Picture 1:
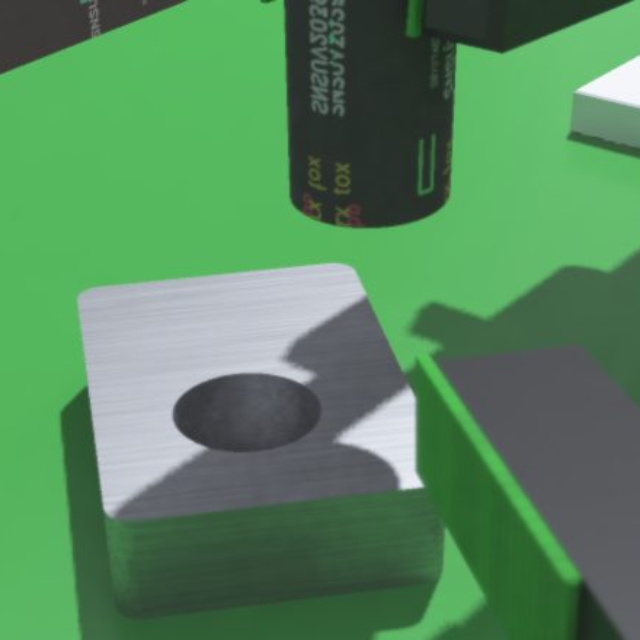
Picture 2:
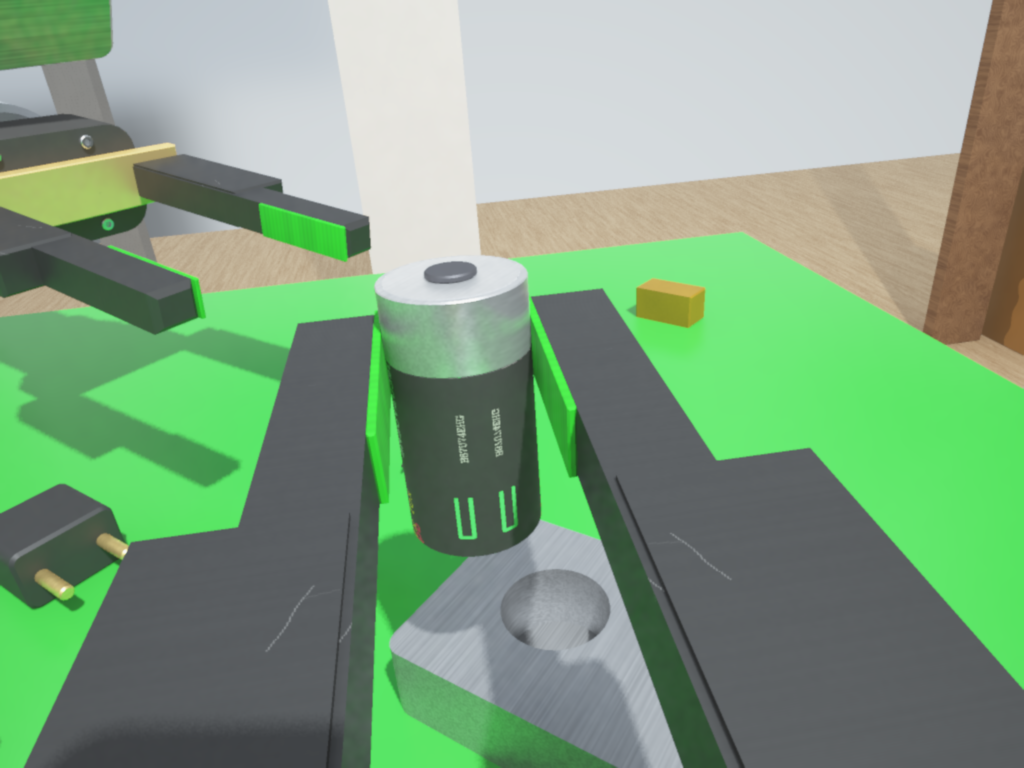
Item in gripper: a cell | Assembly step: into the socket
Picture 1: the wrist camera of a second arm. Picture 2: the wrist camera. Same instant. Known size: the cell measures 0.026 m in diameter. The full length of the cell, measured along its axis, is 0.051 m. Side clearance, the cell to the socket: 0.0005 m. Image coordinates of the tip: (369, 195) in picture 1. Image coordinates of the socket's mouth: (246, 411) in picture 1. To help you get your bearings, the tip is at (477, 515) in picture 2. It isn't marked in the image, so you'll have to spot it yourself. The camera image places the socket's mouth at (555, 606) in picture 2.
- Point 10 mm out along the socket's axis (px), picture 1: (244, 362)
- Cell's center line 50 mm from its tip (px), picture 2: (450, 275)
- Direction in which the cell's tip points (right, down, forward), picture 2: [0.07, 0.89, 0.44]
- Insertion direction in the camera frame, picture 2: [0.07, 0.89, 0.45]
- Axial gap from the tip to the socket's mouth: 41 mm
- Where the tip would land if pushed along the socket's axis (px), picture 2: (493, 660)
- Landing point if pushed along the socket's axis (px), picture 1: (365, 410)
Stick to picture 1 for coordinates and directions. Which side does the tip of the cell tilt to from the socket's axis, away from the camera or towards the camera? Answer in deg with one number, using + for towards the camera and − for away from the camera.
0
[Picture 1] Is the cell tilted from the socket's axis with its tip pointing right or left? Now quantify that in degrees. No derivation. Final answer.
Right, 1°
